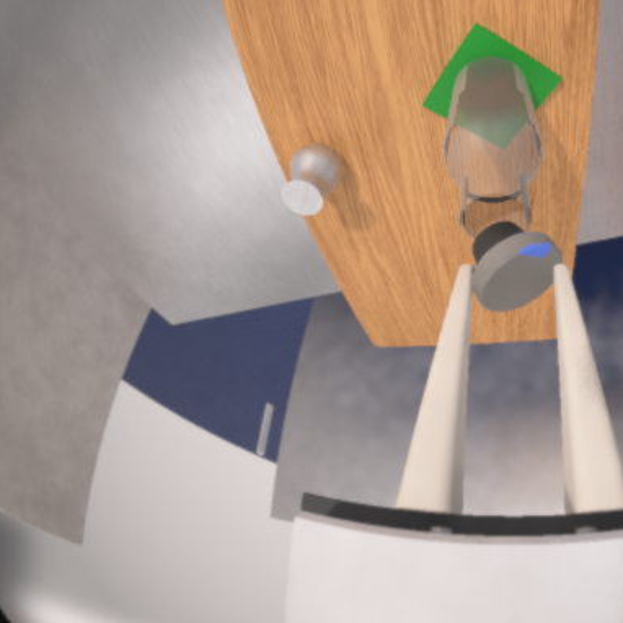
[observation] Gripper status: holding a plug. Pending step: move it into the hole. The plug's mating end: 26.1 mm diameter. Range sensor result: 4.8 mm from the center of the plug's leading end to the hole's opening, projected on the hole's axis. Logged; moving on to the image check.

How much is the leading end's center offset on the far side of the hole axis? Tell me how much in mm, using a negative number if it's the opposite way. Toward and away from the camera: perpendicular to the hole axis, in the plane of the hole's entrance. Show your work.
Leading end at x=496, y=241, hole at x=495, y=220
Gap along the axis ≈ 4.8 mm
Pushed straight in, it lands at x=496, y=233
Its miss has a component of 13.3 px further from the camera
Scale that way ≈ 1.77 px/mm
Offset = 13.3 / 1.77 = 7.5 mm
=> 7.5
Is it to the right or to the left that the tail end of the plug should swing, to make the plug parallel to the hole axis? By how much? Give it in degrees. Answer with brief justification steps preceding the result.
Leading end at x=496, y=241
20 mm back along its center line: x=519, y=276
If it were straight, that would be at x=498, y=279
The difference has a component of 22.0 px to the right
At about 2.63 px/mm, that's 22.0 / 2.63 = 8.4 mm
Its tail end leans asin(8.4 / 20) = 25° that way, so its leading end points to the left
=> Left, 25°
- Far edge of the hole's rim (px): x=496, y=243
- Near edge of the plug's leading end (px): x=496, y=222
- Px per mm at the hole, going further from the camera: 1.8
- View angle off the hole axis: 42°
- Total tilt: 25°
